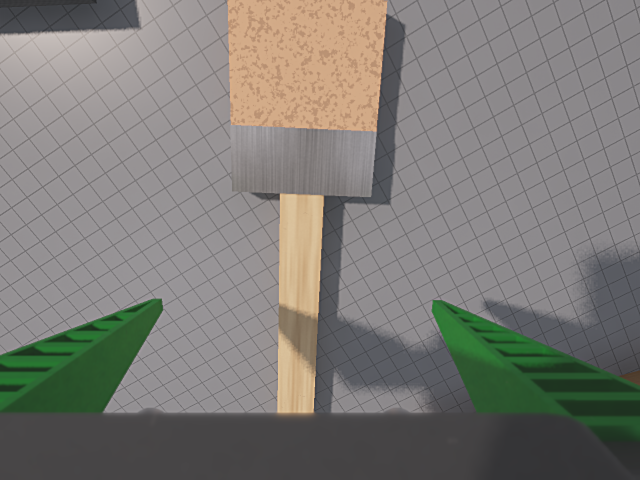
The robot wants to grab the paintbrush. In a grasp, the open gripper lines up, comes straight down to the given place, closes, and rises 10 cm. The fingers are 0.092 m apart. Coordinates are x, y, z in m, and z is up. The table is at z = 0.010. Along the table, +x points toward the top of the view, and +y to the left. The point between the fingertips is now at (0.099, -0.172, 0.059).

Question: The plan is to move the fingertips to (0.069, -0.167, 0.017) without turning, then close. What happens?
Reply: It's held firmly, and lifts cleanly.

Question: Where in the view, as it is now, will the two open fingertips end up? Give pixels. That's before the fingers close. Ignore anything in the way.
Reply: (196, 320) and (391, 321)

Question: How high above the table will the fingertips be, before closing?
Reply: 0.007 m

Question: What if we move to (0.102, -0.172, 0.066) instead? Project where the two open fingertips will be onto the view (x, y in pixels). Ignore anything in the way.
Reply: (152, 306) and (439, 307)

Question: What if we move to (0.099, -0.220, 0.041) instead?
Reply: (307, 282) and (542, 283)
